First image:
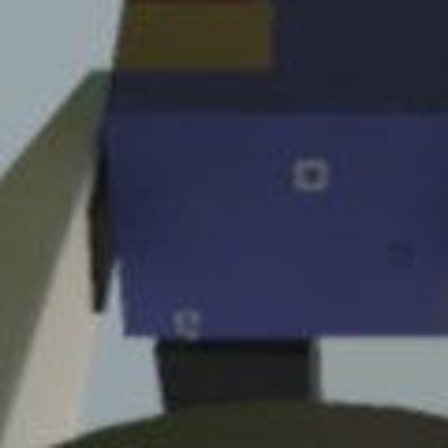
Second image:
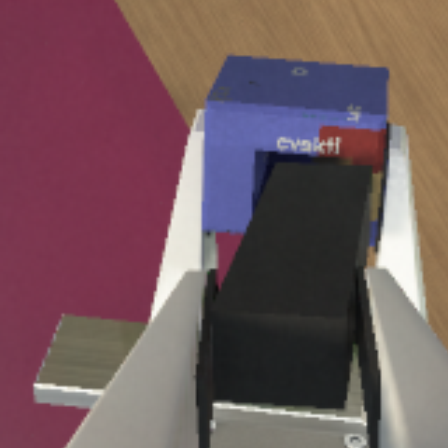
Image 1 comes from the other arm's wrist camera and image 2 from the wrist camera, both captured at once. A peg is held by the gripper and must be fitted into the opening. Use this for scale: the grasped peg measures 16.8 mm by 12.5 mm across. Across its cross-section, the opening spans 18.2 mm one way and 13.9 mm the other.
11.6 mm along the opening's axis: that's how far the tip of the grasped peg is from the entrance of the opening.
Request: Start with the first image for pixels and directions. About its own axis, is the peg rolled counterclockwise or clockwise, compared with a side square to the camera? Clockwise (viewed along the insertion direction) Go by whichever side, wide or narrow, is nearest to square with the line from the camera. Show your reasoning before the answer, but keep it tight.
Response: Across its tip, its midline runs from (161, 301) to (312, 306)
Square to the camera, that would run from (160, 313) to (312, 294)
So it's rolled about 11° counterclockwise
=> counterclockwise

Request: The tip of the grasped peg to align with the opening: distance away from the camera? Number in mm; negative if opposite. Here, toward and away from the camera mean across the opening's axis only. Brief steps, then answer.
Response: The first image: tip at (236, 303), opening at (279, 256)
The second image: tip at (323, 197), opening at (301, 188)
Let g be the gap along the axis, d the offset away from the first image's camera, and s the offset to the right in the first image
s ≈ -4.6 mm
In the first image it looks 5.0 mm out along the axis: 0.68 g - 0.73 d - 0.02 s = 5.0
In the second image it looks 0.8 mm out along the axis: 0.42 g - 0.9 d + 0.08 s = 0.8
Solving: g = 11.7 mm, d = 4.1 mm
=> -4.1

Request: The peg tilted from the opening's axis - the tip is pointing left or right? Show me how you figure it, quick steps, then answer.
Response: Tip at (236, 303)
10 mm back along its center line: (242, 358)
If it were straight, that would be at (238, 364)
The difference has a component of 3.5 px right
At about 8.74 px/mm, that's 3.5 / 8.74 = 0.4 mm
Its back end leans asin(0.4 / 10) = 2° that way, so its tip points left
=> left

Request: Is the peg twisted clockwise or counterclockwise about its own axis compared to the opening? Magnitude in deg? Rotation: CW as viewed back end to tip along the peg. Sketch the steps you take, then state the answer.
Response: Across its tip, its midline runs from (161, 301) to (312, 306)
Matched to the opening, that would run from (160, 305) to (312, 302)
So it's rolled about 4° counterclockwise
=> counterclockwise, 4°

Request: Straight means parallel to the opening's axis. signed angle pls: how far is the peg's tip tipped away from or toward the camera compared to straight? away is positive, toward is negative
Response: -4°
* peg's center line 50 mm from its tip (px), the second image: (287, 327)
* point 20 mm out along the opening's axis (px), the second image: (290, 236)
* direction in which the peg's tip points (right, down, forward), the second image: [0.14, -0.27, 0.95]
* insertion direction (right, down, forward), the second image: [0.10, -0.34, 0.93]
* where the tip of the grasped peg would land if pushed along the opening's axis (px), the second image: (327, 171)
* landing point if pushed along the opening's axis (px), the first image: (234, 228)

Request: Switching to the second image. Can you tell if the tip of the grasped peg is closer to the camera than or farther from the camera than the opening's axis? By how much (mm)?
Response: closer, 4.3 mm
